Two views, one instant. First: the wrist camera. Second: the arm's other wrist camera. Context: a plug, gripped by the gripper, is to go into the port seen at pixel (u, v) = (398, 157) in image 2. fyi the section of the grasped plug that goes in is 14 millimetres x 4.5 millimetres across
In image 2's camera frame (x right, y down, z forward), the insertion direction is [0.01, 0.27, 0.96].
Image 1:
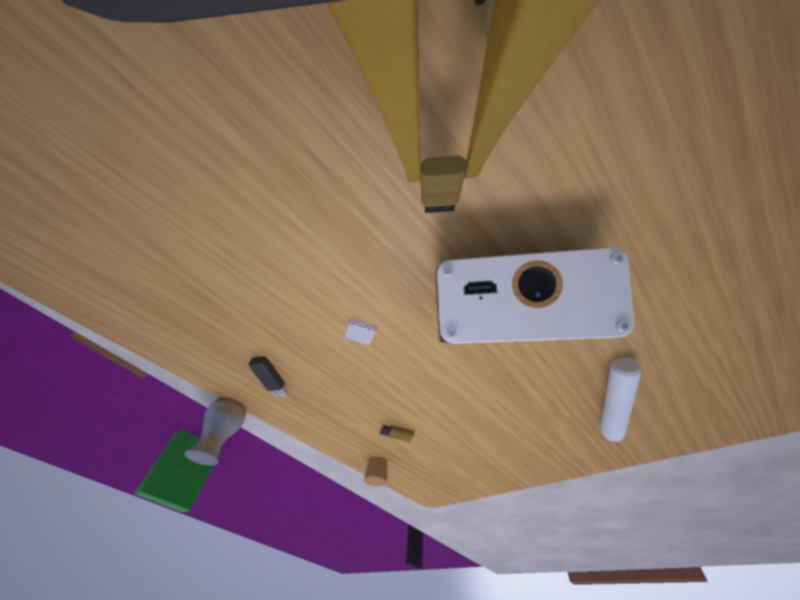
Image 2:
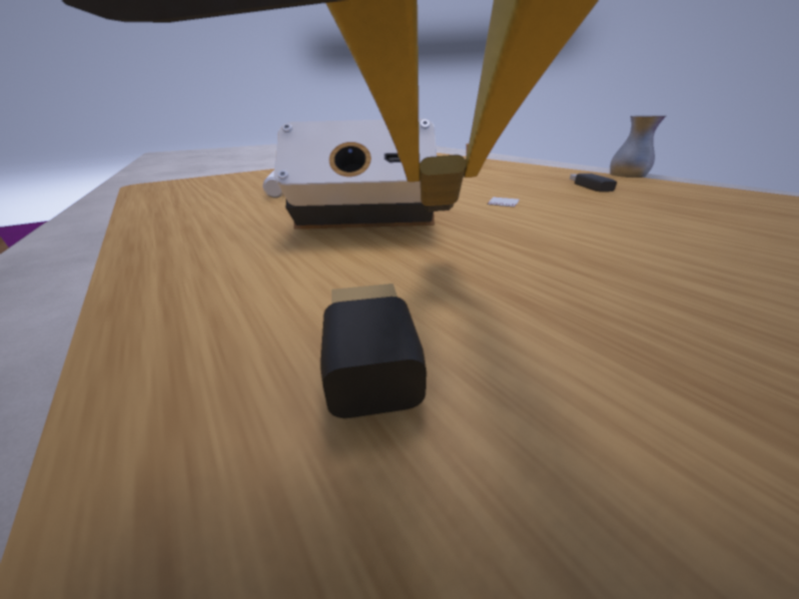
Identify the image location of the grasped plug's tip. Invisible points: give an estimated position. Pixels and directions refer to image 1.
(439, 208)
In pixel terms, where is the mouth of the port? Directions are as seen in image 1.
(480, 287)
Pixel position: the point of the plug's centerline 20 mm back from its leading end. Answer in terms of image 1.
(441, 185)
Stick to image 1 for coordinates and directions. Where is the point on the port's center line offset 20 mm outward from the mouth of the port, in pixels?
(484, 282)
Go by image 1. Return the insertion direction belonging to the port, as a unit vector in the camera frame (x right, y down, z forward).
[0.16, 0.05, 0.99]
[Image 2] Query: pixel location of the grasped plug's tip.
(438, 207)
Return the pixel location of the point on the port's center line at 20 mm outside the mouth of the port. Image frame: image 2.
(399, 127)
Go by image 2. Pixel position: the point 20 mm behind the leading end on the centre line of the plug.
(440, 184)
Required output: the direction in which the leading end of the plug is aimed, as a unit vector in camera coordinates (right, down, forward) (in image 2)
[0.09, 0.16, 0.98]
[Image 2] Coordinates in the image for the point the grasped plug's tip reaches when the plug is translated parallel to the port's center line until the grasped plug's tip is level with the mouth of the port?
(436, 219)
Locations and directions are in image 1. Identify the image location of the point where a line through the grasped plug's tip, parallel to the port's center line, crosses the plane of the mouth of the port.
(439, 215)
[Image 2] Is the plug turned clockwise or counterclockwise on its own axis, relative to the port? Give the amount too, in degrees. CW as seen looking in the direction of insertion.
0.0 degrees
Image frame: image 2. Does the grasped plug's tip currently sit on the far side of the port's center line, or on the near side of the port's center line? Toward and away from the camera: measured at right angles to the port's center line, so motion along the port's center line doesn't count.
near side
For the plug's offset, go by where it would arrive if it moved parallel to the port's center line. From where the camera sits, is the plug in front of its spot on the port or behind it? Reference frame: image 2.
in front
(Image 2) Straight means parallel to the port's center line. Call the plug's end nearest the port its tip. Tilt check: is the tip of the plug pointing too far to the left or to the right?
right
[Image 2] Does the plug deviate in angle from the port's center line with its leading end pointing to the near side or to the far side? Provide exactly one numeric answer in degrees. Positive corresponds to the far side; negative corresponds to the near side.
6.9
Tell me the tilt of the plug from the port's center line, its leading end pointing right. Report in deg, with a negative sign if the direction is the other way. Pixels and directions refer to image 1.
-4.5
